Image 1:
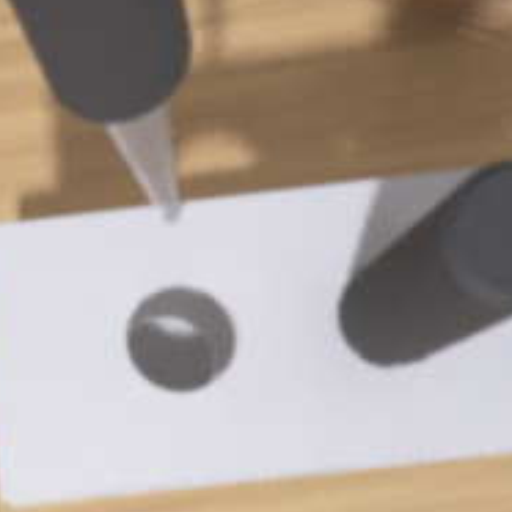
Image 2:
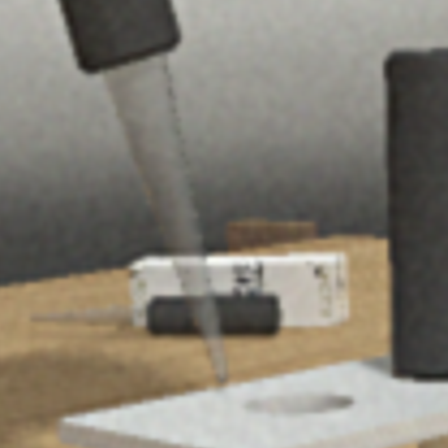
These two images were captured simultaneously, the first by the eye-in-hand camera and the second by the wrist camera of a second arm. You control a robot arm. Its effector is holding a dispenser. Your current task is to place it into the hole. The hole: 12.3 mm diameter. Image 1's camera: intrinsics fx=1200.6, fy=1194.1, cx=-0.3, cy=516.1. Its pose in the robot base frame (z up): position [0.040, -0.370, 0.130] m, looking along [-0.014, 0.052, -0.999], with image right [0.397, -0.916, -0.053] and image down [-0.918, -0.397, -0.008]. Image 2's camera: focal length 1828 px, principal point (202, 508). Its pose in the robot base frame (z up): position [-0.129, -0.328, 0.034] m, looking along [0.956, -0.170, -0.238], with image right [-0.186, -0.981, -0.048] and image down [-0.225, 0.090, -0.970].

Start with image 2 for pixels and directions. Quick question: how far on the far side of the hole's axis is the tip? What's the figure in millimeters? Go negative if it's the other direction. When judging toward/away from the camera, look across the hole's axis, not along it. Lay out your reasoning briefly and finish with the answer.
Tip at (224, 380), hole at (298, 403)
Gap along the axis ≈ 1.3 mm
Pushed straight in, it lands at (224, 391)
Its miss has a component of 15.6 px away from the camera
Scale that way ≈ 1.62 px/mm
Offset = 15.6 / 1.62 = 9.6 mm
=> +9.6

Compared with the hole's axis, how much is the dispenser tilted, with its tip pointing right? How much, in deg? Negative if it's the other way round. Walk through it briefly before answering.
Tip at (224, 380)
30 mm back along its center line: (149, 121)
If it were straight, that would be at (211, 111)
The difference has a component of 62.2 px left
At about 9.0 px/mm, that's 62.2 / 9.0 = 6.9 mm
Its upper end leans asin(6.9 / 30) = 13° that way, so its tip points right
=> +13

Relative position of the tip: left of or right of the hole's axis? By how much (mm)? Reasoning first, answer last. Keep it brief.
Tip at (224, 380), hole at (298, 403)
Gap along the axis ≈ 1.3 mm
Pushed straight in, it lands at (224, 391)
Its miss has a component of 73.4 px left
Scale that way ≈ 8.89 px/mm
Offset = 73.4 / 8.89 = 8.3 mm
=> Left, 8.3 mm
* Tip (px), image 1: (172, 220)
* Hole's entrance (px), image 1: (181, 337)
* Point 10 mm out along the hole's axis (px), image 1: (191, 321)
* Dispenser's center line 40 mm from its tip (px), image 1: (111, 37)
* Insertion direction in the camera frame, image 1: [0.05, 0.01, 1.00]
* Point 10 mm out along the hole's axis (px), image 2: (295, 312)
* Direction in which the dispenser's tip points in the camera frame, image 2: [0.28, 0.93, 0.25]
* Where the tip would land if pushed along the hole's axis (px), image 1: (171, 223)

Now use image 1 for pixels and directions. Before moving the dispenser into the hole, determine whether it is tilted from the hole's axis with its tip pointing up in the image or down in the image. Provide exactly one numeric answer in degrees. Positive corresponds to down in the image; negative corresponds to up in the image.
+6
